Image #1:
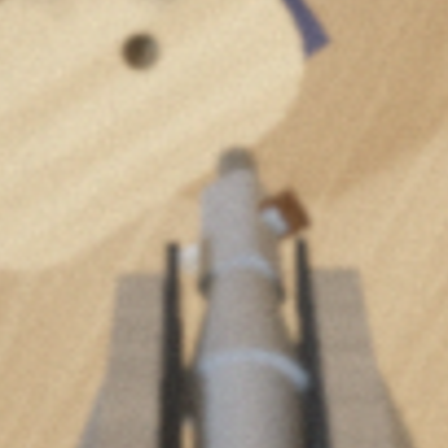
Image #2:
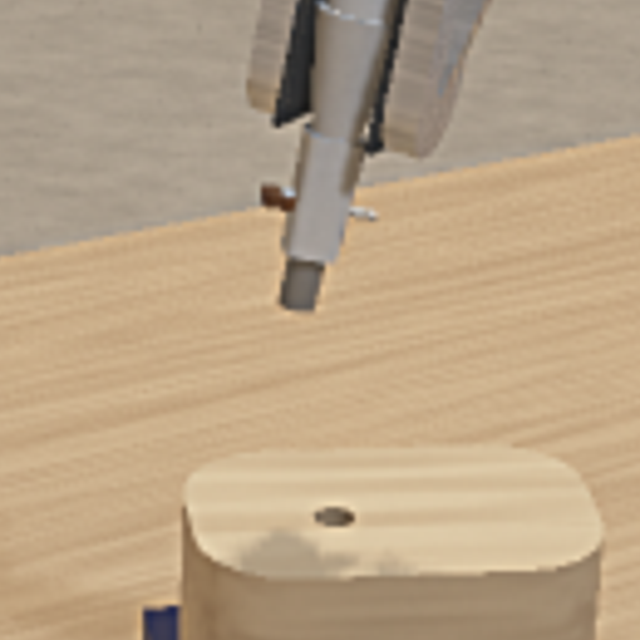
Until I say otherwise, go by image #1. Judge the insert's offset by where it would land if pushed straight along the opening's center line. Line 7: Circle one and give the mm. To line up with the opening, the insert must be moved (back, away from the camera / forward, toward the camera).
Forward, toward the camera, 7.9 mm

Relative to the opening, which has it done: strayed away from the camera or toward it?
away

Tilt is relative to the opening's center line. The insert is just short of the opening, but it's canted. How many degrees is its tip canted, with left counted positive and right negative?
-9°

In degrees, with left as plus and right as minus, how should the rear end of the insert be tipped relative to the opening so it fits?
-9°

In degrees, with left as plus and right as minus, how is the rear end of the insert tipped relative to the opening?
+9°

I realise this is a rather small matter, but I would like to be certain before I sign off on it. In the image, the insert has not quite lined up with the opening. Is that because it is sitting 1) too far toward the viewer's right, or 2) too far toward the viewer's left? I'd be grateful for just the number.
1

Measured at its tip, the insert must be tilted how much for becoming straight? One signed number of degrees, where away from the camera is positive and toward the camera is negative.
+10°

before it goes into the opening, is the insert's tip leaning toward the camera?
yes

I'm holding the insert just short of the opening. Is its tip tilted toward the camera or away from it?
Toward the camera.
